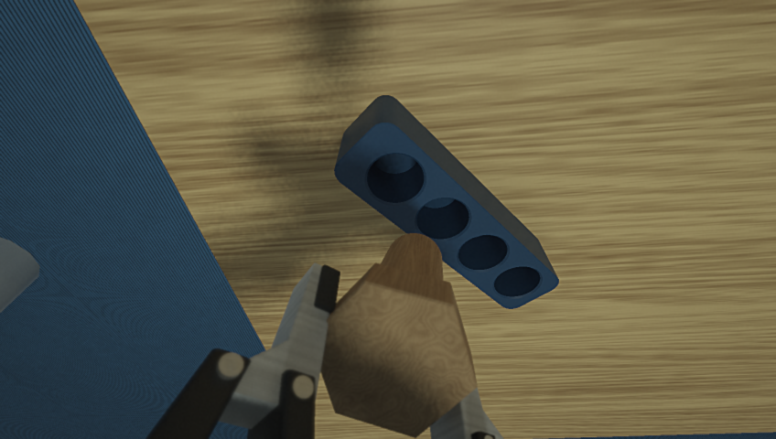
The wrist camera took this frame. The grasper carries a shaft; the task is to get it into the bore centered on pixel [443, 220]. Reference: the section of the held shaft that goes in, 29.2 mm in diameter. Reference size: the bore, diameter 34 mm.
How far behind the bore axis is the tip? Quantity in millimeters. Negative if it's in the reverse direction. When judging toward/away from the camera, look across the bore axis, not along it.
-13
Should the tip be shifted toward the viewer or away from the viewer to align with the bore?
Away
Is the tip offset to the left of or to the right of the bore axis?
Left
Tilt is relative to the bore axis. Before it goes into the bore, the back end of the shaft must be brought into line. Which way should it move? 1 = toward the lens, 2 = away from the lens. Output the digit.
2
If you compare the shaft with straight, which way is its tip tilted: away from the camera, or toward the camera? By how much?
Away from the camera, 30 degrees
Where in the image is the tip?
[414, 260]
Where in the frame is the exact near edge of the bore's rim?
[440, 199]
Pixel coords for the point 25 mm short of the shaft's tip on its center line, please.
[410, 275]
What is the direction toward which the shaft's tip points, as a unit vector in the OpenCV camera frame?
[0.14, -0.16, 0.98]
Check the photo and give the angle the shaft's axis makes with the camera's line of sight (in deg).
17
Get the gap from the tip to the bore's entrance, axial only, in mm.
46
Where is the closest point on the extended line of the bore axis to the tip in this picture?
[453, 273]
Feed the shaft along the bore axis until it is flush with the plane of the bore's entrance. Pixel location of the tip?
[409, 208]
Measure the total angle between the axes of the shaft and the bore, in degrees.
30
